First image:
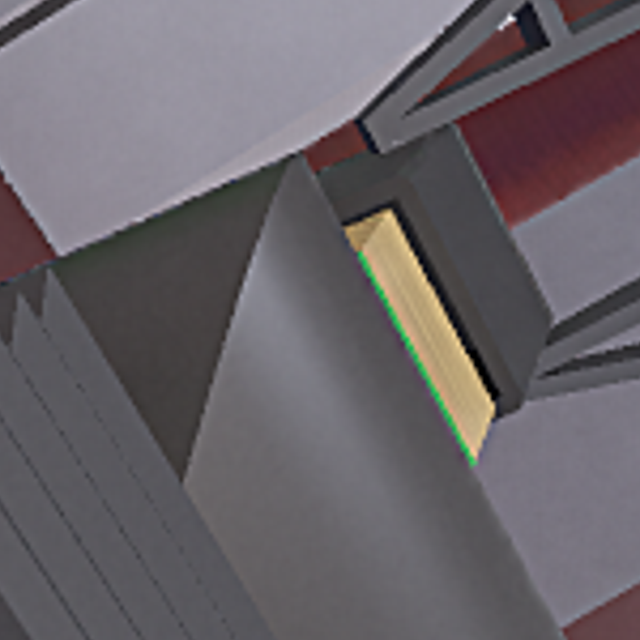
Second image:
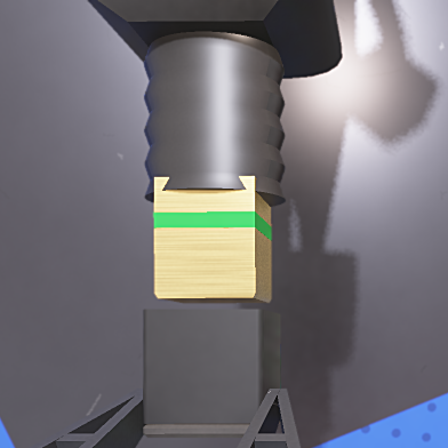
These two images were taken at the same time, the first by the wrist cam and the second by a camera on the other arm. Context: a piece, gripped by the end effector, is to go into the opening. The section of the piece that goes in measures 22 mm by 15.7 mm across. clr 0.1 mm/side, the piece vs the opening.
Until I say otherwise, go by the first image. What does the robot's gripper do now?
It's lined up and straight, so slide it straight in.
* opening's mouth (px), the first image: [379, 329]
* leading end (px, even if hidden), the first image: [374, 337]
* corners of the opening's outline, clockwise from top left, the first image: [252, 260], [397, 197], [502, 397], [362, 455]
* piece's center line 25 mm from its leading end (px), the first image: [320, 428]
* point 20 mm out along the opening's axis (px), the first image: [337, 397]
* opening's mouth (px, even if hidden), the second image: [216, 312]
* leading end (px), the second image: [216, 300]
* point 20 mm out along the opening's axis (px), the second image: [216, 226]
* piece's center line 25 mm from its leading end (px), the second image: [216, 193]
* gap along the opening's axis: 0.003 m
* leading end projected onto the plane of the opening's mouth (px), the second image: [216, 312]
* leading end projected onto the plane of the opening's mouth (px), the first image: [379, 329]
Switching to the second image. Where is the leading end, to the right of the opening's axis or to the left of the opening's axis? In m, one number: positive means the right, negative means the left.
0.000
